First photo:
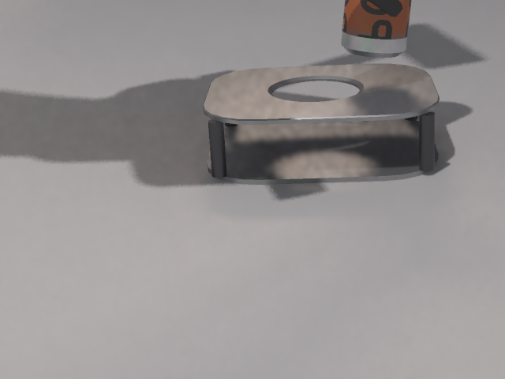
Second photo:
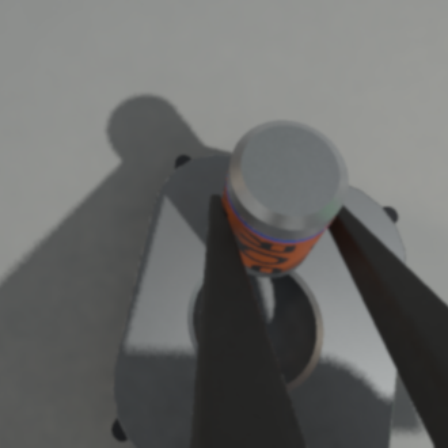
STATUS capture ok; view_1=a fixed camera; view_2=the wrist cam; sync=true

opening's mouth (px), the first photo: [315, 88]
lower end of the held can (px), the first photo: [372, 52]
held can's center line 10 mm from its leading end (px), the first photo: [375, 23]
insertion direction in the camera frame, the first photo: [0.05, 0.93, 0.36]
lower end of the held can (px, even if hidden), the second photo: [262, 233]
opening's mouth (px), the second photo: [254, 322]
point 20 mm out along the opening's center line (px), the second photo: [265, 319]
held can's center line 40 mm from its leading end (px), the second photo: [286, 177]
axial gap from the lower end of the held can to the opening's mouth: 11 mm
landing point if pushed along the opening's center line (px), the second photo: [256, 239]
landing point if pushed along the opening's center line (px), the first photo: [373, 83]
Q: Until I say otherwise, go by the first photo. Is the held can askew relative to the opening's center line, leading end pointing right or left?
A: left
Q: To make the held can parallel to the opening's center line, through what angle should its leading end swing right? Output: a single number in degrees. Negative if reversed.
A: 6.7
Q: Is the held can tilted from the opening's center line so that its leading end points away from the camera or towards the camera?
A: towards
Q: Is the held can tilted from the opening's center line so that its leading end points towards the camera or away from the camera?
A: towards
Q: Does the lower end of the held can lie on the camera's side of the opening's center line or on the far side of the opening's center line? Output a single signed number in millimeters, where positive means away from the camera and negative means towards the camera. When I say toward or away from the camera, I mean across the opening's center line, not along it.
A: 4
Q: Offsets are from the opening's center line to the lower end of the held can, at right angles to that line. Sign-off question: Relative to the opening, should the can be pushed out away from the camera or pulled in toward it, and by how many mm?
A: In toward the camera, 4 mm
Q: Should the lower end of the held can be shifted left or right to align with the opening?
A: left
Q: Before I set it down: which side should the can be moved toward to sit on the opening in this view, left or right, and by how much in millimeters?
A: Left, 20 millimeters
